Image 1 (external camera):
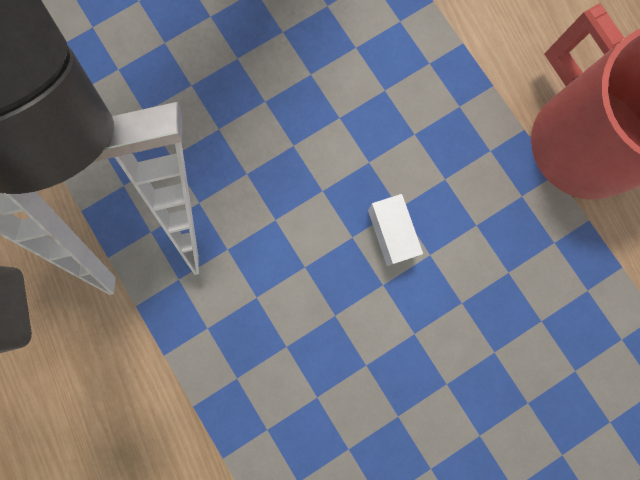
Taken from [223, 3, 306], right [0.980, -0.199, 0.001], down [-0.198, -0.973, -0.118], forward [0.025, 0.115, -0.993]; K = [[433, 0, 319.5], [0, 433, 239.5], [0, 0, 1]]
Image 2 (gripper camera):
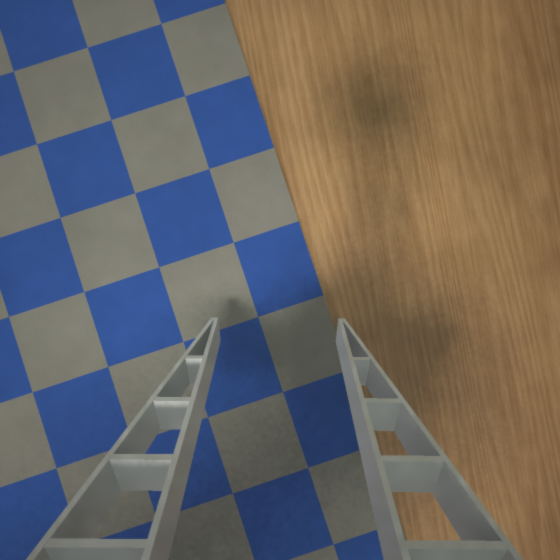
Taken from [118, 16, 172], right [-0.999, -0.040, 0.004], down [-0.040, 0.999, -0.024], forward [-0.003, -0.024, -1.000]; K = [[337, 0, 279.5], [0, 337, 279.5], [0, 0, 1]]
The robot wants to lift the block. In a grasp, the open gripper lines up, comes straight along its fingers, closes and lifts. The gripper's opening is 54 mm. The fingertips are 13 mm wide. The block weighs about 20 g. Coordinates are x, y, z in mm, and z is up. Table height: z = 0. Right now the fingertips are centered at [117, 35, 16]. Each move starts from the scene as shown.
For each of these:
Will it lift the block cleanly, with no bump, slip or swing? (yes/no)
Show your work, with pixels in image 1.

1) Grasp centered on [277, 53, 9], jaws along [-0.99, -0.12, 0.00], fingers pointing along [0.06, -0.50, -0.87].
Open fingertips: [344, 217] and [417, 193]
Their height above the table: 9 mm
Way in: clear.
The fingers overlap it by 13 mm from their tips.
Width at the pads: 20 mm
Once gripped, the pads press on it head-on.
Weight: about 20 g
Center of mass: [394, 231]
The pads can hold that.
Answer: yes

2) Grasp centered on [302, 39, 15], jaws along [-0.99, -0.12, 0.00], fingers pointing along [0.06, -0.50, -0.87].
Open fingertips: [385, 229] and [459, 204]
Their height above the table: 15 mm
Way in: a finger hits the block at [378, 207].
Answer: no

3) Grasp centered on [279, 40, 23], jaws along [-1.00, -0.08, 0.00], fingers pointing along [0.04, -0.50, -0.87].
Open fingertips: [352, 231] and [430, 208]
Their height above the table: 23 mm
Way in: clear.
The fingers overlap it by 6 mm from their tips.
Width at the pads: 20 mm
Once gripped, the pads press on it head-on.
Weight: about 20 g
Center of mass: [394, 231]
The pads can hold that.
Answer: yes

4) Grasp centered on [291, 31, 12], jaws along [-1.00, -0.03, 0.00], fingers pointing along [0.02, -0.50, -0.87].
Open fingertips: [370, 240] and [446, 222]
Their height above the table: 12 mm
Way in: clear.
The fingers overlap it by 20 mm from their tips.
Width at the pads: 20 mm
Once gripped, the pads press on it head-on.
Weight: about 20 g
Center of mass: [394, 231]
The pads can hold that.
Answer: yes

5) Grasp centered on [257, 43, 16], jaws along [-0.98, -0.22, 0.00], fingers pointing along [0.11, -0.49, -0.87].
Open fingertips: [320, 239] and [392, 207]
Their height above the table: 16 mm
Way in: a finger hits the block at [391, 197].
Answer: no
